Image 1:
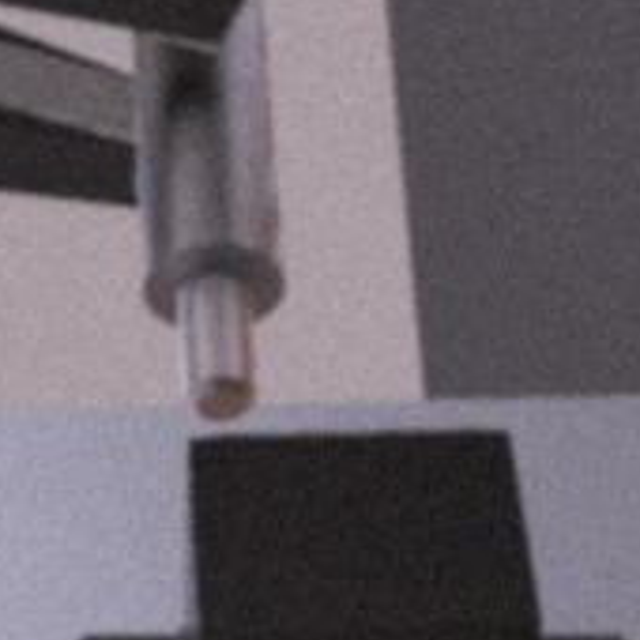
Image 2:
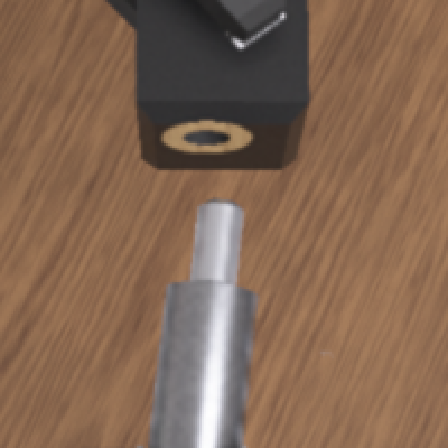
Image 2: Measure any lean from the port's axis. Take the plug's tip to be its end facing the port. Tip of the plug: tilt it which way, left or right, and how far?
6° to the left
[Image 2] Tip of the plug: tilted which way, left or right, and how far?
6° to the right
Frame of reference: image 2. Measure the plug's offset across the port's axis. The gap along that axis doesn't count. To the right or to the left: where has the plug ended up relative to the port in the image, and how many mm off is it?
To the right, 1.8 mm
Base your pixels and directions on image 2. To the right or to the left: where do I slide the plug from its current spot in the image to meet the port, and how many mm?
To the left, 1.8 mm
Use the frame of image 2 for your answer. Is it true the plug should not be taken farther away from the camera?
No
